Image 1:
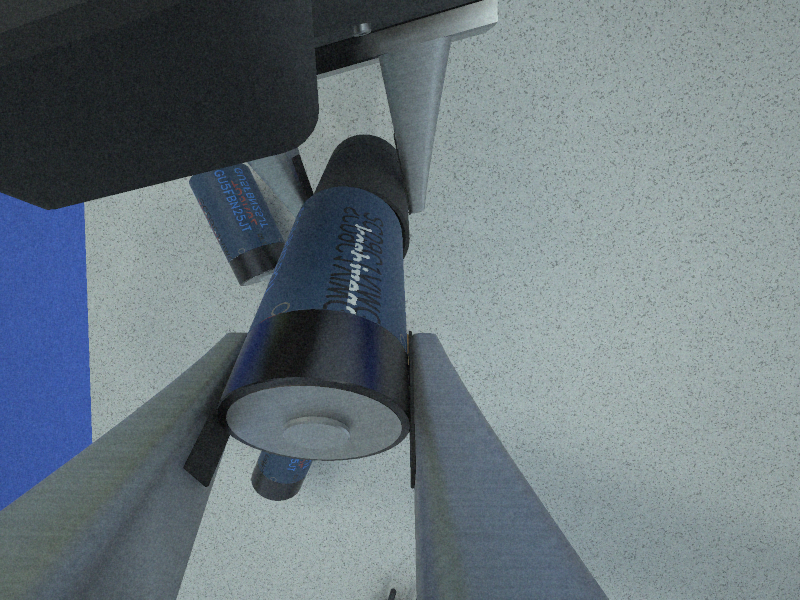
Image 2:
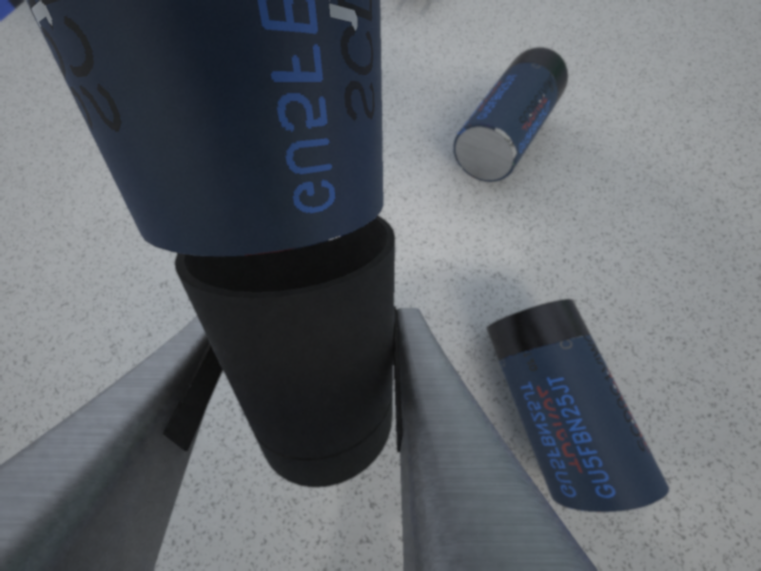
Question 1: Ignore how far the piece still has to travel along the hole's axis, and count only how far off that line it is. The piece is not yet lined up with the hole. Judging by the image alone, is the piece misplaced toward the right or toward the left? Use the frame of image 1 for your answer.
Toward the left
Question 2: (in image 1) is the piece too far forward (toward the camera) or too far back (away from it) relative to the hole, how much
too far forward, 4.7 mm
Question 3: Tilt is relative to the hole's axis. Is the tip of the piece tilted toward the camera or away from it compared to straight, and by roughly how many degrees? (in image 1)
Toward the camera, 2°
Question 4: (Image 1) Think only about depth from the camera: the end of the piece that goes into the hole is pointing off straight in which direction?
Toward the camera
